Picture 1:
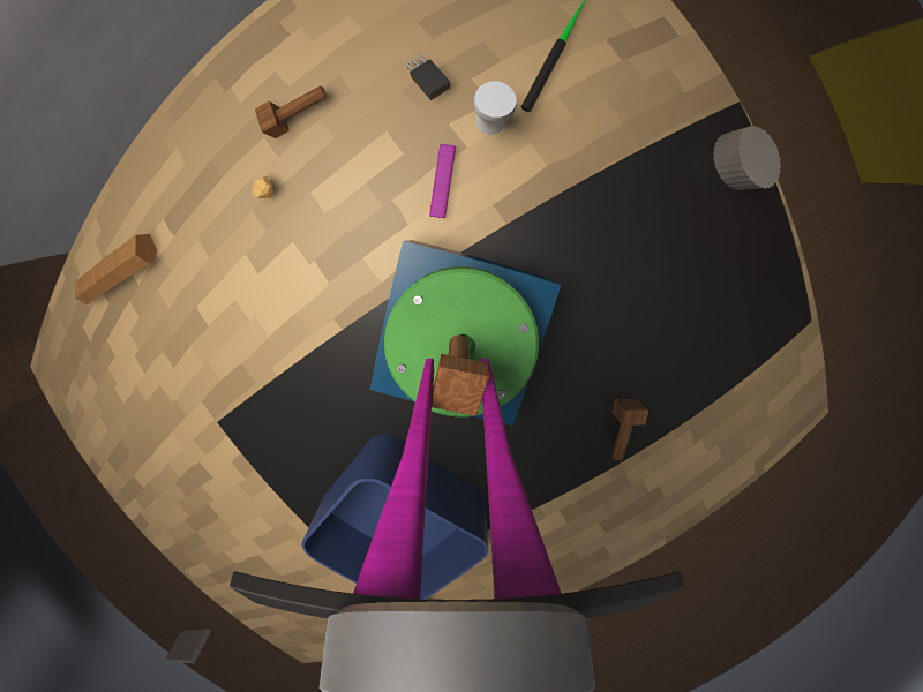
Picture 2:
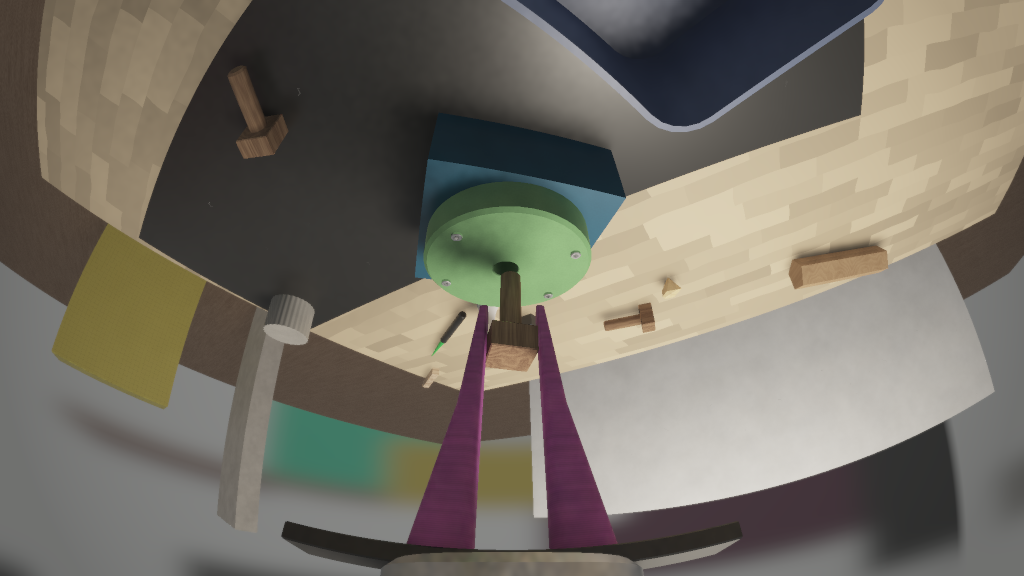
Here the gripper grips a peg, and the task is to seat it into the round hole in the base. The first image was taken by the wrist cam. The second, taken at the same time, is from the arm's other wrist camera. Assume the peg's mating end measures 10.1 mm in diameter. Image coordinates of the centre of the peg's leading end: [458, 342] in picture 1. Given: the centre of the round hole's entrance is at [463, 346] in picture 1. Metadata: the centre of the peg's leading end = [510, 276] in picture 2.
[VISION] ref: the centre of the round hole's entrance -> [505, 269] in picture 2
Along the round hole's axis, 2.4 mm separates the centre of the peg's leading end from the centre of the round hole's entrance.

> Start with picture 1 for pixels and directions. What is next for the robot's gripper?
Swing the peg's tail end 9° toward the camera, pivoting on its leading end. Shift the peg 2.5 mm right and 2.6 mm away from the camera. Then push it straight in.
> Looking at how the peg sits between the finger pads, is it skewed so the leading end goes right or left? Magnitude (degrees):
0°
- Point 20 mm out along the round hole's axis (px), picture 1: [463, 358]
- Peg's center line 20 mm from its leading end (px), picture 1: [458, 361]
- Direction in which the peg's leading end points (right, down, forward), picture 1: [0.00, -0.43, 0.90]
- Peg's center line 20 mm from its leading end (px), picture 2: [510, 307]
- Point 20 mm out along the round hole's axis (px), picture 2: [506, 304]
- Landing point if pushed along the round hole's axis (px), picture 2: [510, 272]
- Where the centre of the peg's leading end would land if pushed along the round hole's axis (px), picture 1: [458, 341]
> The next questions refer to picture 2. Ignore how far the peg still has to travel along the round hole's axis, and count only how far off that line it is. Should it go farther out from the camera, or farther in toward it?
Farther in toward the camera, 2.7 mm.
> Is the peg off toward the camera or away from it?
away
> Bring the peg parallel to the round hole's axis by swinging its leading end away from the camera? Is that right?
No
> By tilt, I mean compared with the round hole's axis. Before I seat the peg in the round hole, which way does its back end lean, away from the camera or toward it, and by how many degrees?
Toward the camera, by 9 degrees.
